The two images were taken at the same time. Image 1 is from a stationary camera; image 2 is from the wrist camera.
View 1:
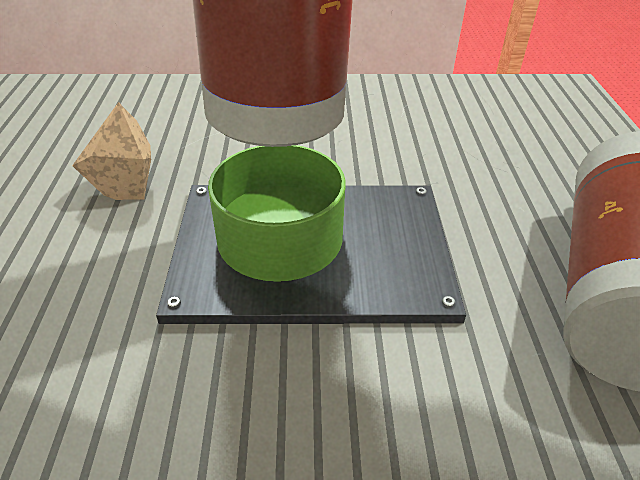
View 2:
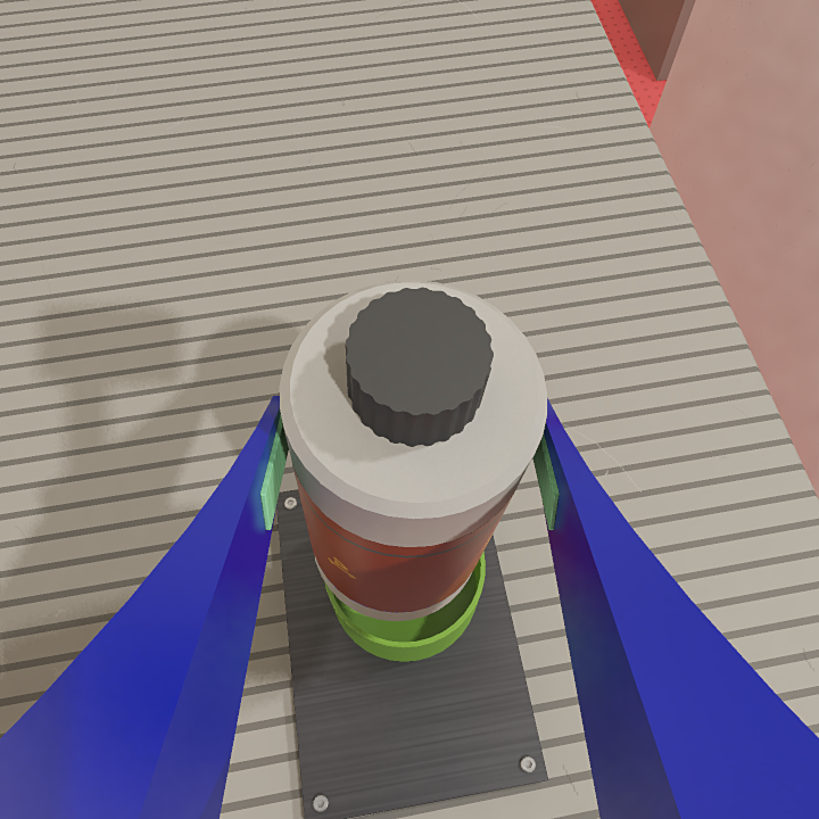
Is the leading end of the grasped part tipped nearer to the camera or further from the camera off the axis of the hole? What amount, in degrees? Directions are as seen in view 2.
Further, 1.2°

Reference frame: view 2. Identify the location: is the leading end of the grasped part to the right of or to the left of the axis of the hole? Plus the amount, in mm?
Left, 2.3 mm

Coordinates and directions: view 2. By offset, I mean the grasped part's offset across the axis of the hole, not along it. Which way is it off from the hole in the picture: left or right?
Left

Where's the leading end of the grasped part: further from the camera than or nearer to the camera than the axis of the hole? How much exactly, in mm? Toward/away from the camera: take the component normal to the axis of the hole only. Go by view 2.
Nearer, 0.9 mm

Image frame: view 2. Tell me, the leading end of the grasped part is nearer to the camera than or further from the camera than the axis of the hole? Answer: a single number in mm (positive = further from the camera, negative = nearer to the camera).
-0.9

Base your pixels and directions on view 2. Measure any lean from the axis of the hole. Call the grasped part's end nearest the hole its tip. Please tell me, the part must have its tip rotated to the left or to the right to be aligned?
To the right.
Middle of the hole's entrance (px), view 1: [277, 180]
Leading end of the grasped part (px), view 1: [275, 114]
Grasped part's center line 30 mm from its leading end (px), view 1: [273, 24]
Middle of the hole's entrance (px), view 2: [404, 563]
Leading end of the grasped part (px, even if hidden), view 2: [395, 538]
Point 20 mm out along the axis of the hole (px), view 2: [403, 544]
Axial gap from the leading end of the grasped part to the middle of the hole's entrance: 29.1 mm
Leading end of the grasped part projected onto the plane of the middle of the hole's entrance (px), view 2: [397, 566]
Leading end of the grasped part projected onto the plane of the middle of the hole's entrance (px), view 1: [278, 184]
